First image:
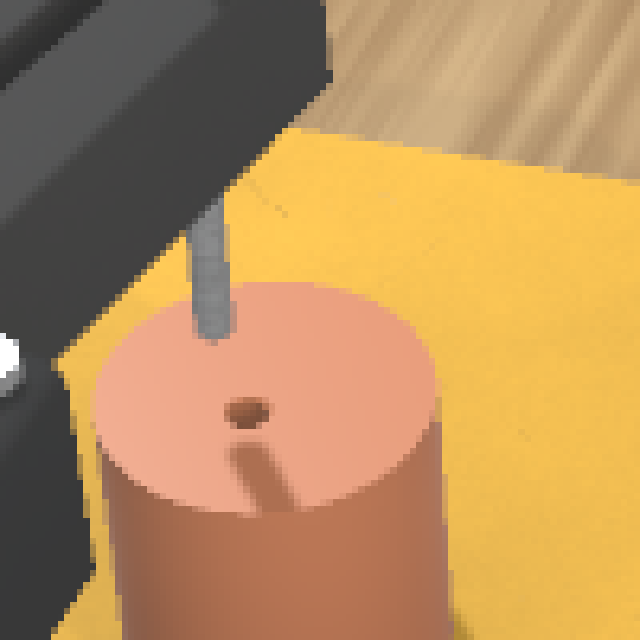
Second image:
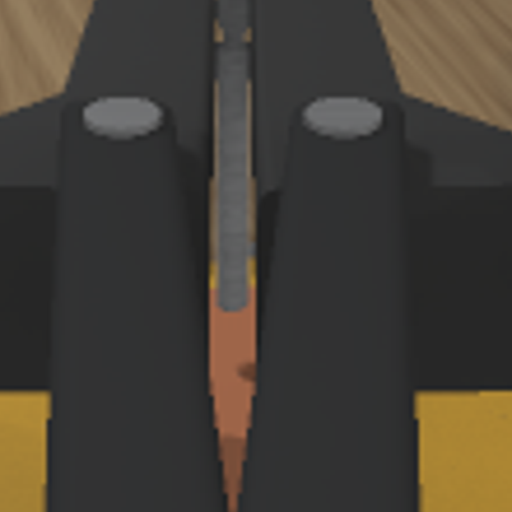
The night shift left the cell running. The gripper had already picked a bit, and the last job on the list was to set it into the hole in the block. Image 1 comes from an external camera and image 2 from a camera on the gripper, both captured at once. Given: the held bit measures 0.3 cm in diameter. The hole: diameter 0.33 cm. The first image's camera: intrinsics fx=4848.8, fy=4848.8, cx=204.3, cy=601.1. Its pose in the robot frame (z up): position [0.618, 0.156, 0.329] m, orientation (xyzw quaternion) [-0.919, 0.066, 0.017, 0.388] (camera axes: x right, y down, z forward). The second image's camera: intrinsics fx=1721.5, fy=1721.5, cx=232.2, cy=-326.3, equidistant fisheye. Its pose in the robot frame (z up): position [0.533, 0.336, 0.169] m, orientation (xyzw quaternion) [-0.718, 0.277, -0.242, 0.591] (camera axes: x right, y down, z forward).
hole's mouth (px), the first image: (247, 412)
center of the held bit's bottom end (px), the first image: (214, 331)
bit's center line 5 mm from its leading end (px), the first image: (210, 280)
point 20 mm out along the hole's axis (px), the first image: (227, 214)
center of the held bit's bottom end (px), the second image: (231, 306)
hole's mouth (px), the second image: (255, 370)
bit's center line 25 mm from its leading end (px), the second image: (232, 59)
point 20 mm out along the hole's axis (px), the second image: (260, 187)
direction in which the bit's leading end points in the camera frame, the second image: [0.00, 0.99, 0.14]
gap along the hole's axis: 7.3 mm
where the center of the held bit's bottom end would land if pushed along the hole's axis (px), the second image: (230, 370)
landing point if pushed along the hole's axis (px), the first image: (222, 402)

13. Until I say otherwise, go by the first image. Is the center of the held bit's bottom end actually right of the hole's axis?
no

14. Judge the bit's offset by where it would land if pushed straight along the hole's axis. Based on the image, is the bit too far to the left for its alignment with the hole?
Yes

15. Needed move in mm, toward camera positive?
1.5 mm

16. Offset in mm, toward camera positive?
-1.5 mm

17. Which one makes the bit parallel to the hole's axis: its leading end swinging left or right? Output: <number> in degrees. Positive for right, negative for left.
0.8

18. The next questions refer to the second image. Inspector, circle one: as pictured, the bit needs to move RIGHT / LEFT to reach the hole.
Right

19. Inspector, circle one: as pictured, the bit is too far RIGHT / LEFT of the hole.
Left
